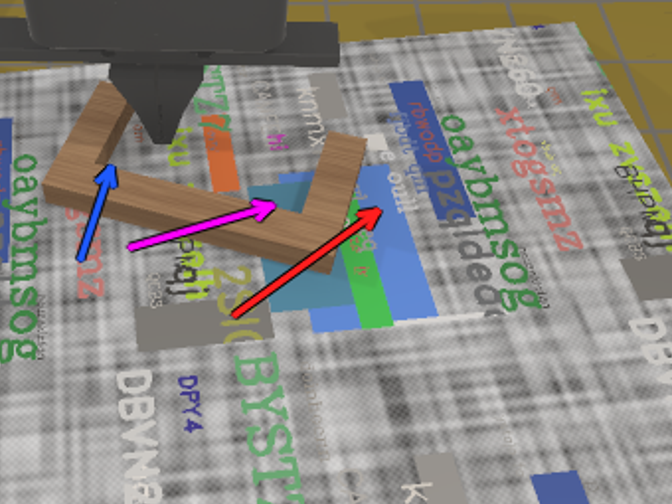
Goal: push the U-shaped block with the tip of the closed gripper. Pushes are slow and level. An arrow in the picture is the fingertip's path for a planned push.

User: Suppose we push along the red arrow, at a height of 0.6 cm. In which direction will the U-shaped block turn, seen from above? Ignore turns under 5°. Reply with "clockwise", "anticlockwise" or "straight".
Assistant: anticlockwise
